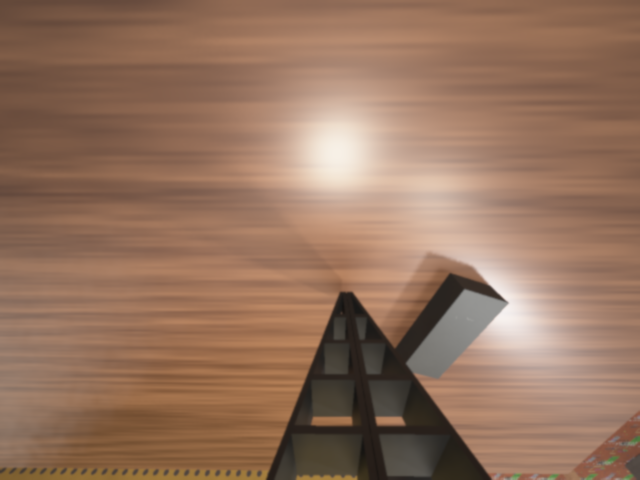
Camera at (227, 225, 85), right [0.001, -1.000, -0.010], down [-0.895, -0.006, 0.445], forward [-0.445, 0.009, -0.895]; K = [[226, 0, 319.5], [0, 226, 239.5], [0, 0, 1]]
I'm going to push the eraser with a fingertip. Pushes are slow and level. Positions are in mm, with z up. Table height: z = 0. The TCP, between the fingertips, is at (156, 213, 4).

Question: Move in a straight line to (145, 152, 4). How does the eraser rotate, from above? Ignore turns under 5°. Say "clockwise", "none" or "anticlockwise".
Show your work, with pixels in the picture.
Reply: The push goes from (345, 300) to (472, 318).
In the picture, it goes mostly right.
The center of mass is at (443, 329).
The push's line passes above the center of mass.
Pushing right, above the center of mass, turns it clockwise.
Answer: clockwise

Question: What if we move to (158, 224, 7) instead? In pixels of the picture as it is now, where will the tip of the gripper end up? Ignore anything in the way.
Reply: (323, 301)

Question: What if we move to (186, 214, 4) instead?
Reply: (347, 241)
